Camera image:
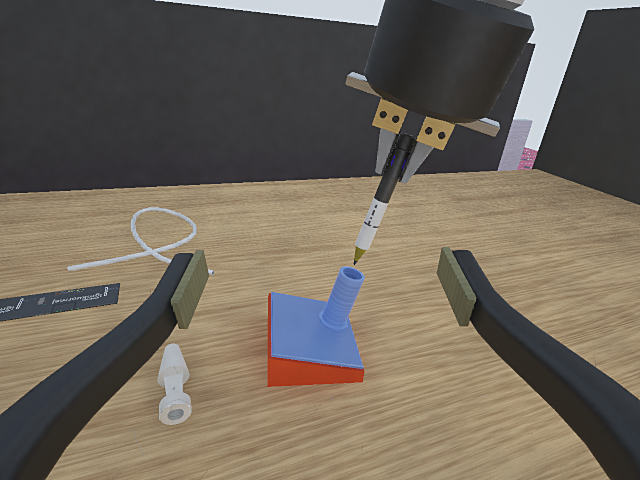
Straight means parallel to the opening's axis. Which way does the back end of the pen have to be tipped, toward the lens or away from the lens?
Toward the lens
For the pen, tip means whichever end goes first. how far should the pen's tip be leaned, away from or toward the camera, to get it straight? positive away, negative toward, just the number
+2°
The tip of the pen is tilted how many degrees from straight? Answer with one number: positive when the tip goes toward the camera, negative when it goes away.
+2°
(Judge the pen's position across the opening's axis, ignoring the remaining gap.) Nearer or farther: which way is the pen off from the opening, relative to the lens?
Farther
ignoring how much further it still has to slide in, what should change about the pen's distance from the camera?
make it closer
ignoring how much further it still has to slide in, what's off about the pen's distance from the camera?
it's too far
